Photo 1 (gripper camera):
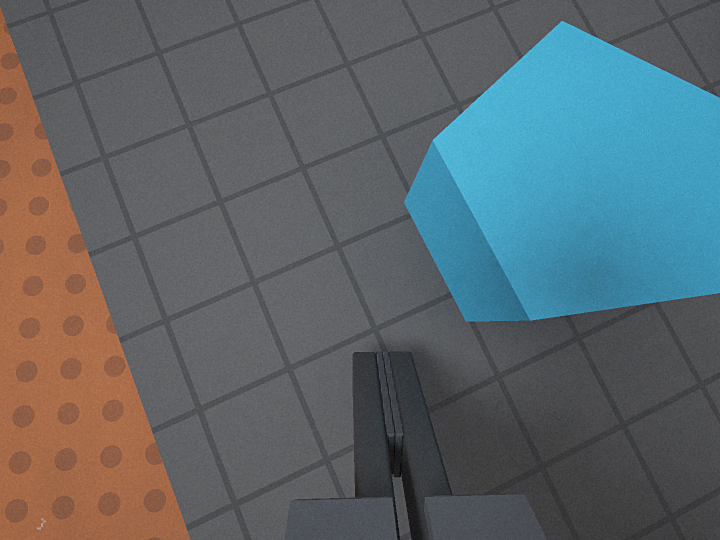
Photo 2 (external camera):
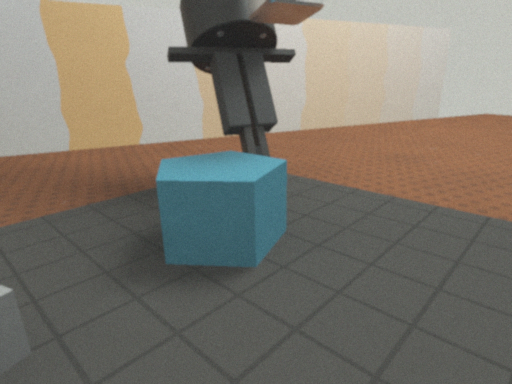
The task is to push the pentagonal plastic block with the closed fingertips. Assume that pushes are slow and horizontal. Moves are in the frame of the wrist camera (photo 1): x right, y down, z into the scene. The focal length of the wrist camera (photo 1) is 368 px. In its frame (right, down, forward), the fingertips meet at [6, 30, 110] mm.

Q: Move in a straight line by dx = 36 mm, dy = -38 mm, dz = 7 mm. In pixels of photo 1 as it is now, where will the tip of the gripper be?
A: [495, 243]

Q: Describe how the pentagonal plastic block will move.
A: It slides along with almost no turn.

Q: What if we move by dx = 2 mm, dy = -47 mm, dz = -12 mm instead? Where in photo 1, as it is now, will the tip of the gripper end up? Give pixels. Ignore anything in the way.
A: [393, 203]

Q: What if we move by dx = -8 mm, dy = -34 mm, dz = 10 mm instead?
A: [354, 256]
